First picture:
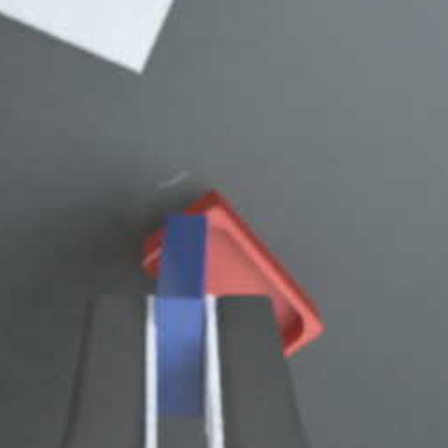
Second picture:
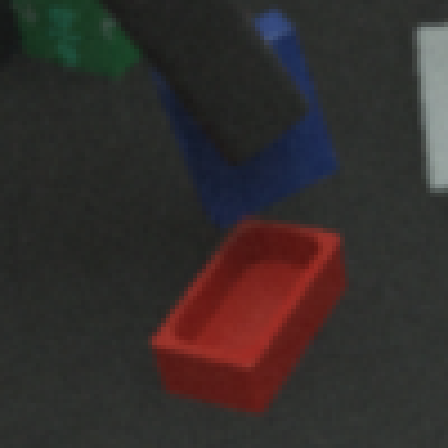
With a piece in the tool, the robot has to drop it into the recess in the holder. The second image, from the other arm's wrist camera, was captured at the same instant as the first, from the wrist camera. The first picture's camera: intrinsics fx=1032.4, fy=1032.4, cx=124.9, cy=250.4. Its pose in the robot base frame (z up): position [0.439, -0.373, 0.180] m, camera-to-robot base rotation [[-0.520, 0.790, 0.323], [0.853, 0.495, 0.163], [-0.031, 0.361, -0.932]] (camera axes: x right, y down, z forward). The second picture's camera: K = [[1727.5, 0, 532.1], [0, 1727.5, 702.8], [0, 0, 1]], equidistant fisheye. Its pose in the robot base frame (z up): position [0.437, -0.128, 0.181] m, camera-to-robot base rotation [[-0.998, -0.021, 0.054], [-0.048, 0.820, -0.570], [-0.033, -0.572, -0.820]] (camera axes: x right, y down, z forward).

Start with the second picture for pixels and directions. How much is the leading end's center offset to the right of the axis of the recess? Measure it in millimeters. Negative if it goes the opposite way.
6
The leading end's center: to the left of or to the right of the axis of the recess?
right
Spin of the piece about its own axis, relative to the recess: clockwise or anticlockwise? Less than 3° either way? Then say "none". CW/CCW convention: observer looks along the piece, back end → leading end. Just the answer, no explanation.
clockwise
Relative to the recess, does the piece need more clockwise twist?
No.
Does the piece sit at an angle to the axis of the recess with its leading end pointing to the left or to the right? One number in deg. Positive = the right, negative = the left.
8
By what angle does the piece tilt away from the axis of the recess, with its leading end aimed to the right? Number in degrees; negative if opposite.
8
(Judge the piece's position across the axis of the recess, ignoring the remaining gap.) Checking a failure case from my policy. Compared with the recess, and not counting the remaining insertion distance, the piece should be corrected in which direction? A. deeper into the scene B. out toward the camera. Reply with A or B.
B
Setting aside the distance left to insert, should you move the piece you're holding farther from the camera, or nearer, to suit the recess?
Nearer
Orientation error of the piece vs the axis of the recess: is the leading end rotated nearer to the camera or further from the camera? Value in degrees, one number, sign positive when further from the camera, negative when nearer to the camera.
-2
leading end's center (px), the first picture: [187, 269]
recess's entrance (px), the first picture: [234, 297]
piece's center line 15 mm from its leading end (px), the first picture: [182, 316]
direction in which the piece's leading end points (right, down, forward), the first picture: [0.10, -0.47, 0.88]
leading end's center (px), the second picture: [271, 190]
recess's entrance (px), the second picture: [247, 286]
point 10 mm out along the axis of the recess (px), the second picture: [237, 236]
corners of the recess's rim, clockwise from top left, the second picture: [248, 222], [329, 238], [247, 357], [162, 338]
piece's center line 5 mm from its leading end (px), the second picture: [262, 165]
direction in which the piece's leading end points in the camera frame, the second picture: [0.18, 0.56, 0.81]
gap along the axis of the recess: 9 mm
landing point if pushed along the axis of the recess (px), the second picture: [279, 235]
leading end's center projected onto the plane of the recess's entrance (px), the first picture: [186, 250]
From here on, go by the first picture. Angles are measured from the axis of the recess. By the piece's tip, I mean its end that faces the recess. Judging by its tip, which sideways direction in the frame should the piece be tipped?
Left
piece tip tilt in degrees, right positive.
5
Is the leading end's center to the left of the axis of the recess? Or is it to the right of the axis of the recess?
left
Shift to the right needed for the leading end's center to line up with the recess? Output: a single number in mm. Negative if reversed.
7
